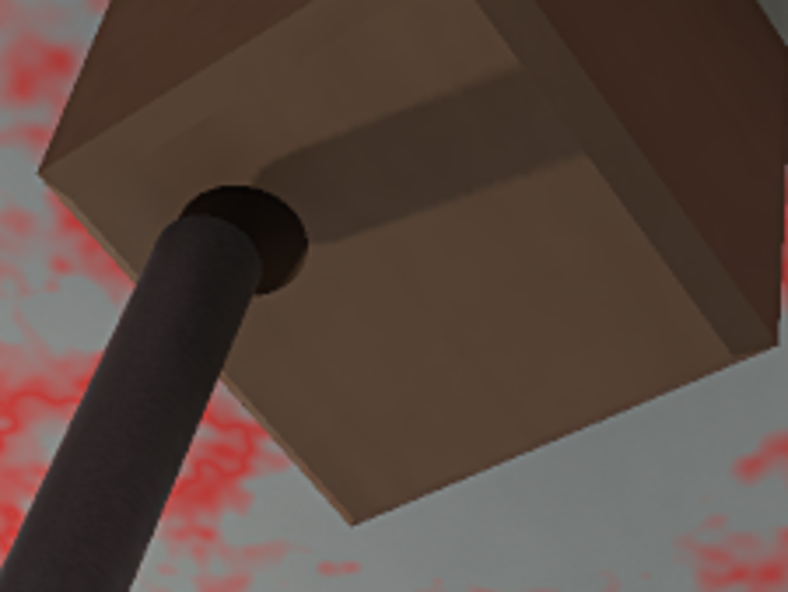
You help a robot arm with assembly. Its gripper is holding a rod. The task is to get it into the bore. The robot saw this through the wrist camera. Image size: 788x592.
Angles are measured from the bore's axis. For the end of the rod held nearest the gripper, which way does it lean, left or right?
left
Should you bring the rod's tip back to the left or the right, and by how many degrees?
The left, 4.0°
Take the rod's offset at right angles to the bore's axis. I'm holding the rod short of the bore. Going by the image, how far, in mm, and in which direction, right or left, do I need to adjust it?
1.7 mm, right
